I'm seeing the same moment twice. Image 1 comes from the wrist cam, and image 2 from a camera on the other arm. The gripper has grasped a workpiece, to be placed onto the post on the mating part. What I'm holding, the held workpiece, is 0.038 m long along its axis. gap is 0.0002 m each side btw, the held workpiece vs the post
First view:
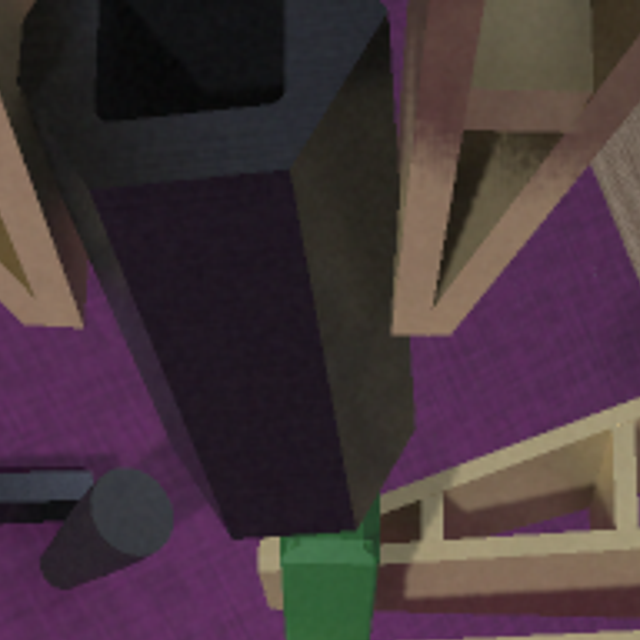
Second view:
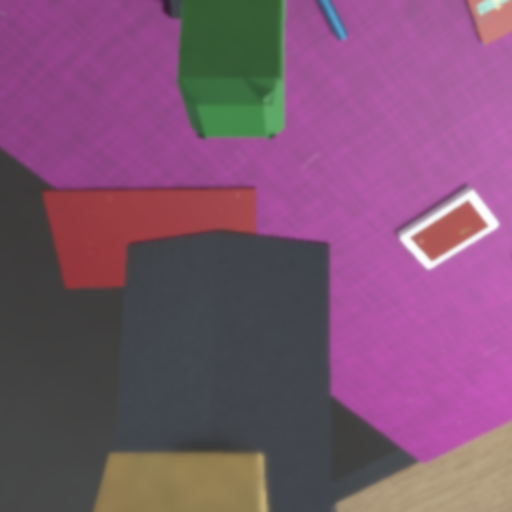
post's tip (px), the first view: [330, 509]
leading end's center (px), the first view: [293, 440]
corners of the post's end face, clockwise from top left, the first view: [290, 470], [372, 472], [371, 548], [288, 546]
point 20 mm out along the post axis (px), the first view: [334, 381]
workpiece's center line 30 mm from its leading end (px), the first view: [220, 155]
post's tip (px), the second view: [233, 121]
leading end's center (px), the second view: [235, 253]
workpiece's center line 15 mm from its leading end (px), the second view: [231, 415]
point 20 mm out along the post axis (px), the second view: [226, 327]
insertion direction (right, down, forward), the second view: [0.00, -0.96, 0.29]
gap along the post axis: 12.1 mm
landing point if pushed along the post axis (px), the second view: [239, 138]
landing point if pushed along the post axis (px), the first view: [295, 510]
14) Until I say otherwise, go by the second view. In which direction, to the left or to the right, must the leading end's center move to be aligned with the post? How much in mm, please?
left, 0.6 mm
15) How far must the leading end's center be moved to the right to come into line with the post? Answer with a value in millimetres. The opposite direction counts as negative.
-0.6
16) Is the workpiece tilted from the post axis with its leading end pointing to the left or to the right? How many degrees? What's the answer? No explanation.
0 degrees
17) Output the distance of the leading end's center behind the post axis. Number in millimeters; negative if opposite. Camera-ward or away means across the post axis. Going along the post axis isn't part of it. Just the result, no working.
3.2
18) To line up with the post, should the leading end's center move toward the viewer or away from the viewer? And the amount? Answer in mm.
toward, 3.2 mm
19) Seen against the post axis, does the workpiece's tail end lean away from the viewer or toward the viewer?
away
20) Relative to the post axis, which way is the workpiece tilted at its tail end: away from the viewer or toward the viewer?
away
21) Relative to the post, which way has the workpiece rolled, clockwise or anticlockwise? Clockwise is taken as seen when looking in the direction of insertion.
anticlockwise
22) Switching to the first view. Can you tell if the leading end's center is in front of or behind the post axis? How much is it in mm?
in front, 0.2 mm
